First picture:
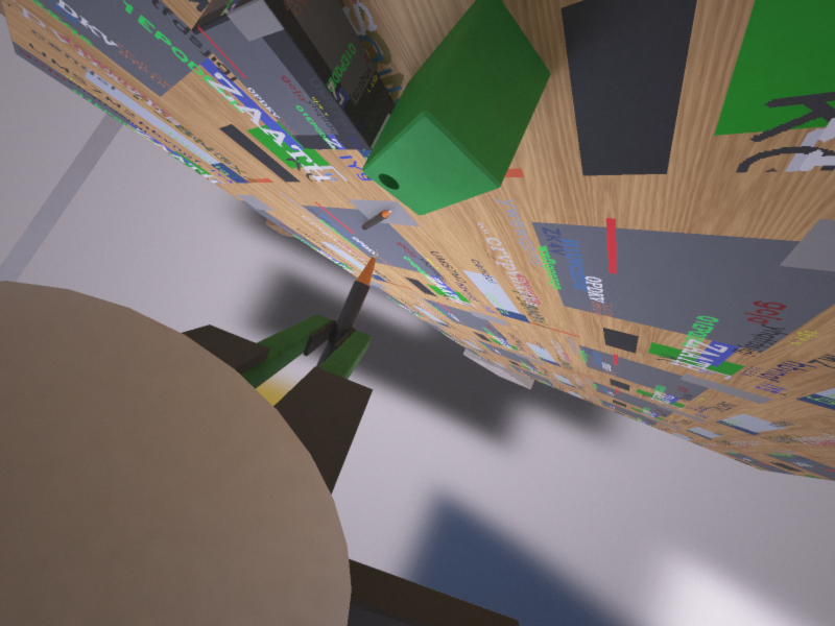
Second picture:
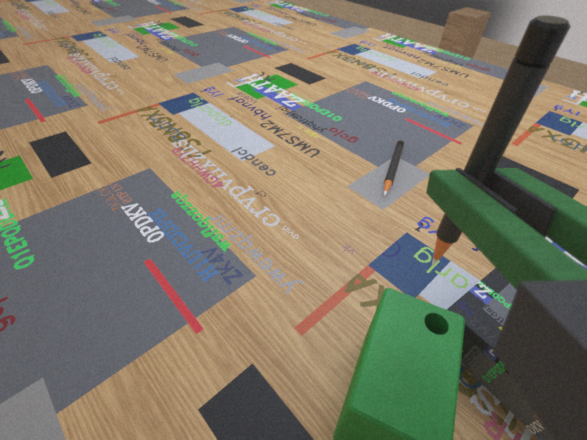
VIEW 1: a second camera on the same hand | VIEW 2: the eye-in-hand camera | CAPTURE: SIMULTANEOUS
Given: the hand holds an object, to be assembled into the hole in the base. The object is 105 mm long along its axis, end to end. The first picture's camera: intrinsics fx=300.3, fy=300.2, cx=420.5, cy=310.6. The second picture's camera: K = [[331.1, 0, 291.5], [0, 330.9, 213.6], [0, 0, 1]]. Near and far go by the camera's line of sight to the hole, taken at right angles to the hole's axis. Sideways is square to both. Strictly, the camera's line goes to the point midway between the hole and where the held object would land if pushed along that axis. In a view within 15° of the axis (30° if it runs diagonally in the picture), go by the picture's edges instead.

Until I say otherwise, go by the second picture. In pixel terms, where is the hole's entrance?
(436, 323)

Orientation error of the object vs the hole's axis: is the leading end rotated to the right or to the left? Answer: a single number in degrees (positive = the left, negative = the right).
-1.4

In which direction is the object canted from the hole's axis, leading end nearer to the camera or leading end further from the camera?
Further

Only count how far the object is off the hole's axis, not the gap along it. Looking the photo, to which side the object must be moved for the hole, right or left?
Right

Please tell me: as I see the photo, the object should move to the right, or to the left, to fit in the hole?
To the right

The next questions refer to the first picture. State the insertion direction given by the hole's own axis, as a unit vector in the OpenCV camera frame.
[0.42, -0.90, 0.14]

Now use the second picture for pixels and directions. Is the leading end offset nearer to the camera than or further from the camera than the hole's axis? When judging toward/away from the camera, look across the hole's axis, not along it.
Further

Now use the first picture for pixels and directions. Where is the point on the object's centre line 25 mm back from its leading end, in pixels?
(359, 289)

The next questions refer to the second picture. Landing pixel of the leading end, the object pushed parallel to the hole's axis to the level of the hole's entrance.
(413, 301)

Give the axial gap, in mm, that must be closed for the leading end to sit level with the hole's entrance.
33.0 mm

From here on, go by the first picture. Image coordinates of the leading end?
(377, 249)

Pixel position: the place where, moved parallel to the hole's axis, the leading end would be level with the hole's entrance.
(402, 200)

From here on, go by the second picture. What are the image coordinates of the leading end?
(432, 264)

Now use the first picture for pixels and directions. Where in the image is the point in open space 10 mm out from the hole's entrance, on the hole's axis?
(380, 197)

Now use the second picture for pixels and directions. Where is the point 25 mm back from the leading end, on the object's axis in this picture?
(449, 229)

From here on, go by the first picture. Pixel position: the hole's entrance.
(388, 181)

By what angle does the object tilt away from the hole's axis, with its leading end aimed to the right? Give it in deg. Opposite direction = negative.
-2.4
